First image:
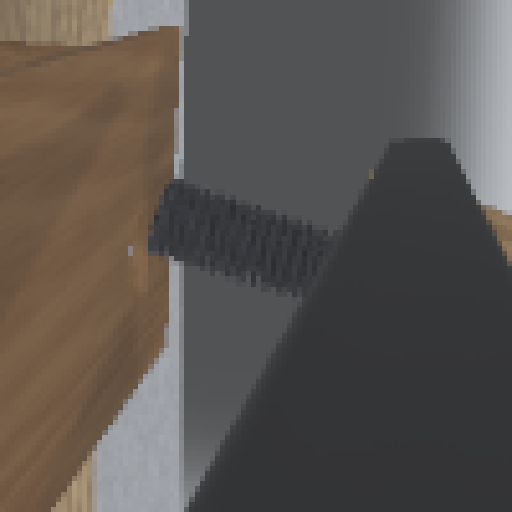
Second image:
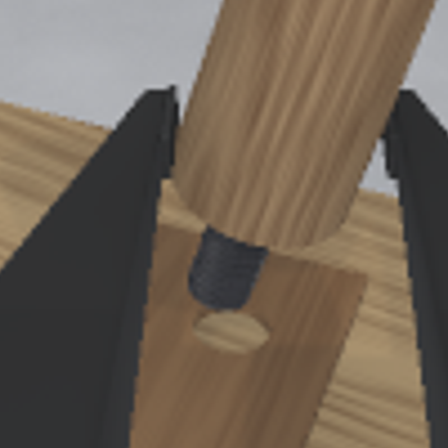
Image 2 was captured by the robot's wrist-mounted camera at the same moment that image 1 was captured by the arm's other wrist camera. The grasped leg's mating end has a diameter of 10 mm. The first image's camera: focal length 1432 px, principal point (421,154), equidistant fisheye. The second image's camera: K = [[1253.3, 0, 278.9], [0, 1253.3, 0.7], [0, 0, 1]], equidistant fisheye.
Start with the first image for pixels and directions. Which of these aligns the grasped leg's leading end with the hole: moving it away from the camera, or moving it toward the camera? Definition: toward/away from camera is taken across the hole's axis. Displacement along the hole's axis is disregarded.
Toward

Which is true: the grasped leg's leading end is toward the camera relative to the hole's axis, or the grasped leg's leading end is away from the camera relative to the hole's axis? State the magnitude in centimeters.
0.50 cm away

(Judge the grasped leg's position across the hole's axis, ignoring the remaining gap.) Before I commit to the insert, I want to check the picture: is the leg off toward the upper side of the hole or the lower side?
It's off toward the upper side in the picture.

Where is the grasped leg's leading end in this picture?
(161,215)

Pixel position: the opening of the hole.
(140,259)

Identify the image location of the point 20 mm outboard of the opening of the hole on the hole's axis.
(312,274)

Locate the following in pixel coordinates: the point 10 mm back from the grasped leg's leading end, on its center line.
(241,241)

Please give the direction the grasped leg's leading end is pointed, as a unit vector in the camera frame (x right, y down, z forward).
[-0.95, -0.30, 0.01]

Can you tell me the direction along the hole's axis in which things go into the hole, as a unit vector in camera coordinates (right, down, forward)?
[-1.00, -0.08, 0.01]

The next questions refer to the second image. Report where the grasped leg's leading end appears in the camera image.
(217,288)

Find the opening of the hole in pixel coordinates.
(231,326)

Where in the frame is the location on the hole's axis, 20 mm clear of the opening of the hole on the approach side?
(240,217)

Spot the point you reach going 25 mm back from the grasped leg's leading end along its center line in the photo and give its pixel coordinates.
(265,166)

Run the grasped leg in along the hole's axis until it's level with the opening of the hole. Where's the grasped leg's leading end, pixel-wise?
(217,294)

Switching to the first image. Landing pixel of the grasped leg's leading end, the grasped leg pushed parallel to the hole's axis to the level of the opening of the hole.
(152,214)
